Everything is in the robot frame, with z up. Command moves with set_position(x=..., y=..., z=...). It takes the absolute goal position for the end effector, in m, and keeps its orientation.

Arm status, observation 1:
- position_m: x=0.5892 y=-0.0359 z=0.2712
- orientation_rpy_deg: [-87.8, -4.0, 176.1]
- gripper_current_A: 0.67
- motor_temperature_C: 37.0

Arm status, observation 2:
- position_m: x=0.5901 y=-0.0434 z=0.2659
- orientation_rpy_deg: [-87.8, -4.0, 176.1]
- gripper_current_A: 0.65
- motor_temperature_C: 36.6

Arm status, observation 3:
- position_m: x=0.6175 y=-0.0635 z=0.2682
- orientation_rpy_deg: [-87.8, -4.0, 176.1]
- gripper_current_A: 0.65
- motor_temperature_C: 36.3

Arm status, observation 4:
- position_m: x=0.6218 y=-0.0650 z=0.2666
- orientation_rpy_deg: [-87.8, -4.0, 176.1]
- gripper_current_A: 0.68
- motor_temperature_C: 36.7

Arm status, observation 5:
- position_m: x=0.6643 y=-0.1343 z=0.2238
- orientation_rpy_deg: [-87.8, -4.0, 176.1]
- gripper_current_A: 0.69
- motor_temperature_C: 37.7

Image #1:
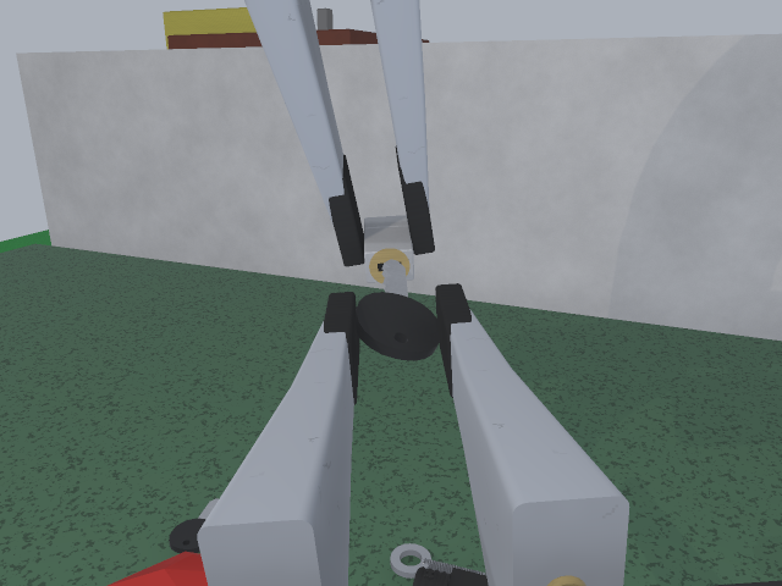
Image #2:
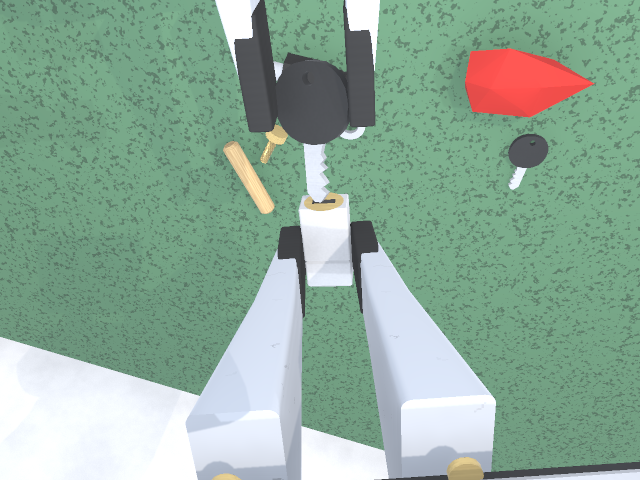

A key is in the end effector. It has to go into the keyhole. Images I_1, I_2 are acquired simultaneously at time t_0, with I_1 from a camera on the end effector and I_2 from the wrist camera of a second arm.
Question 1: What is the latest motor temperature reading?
37.7 C
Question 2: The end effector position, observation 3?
x=0.6175 y=-0.0635 z=0.2682
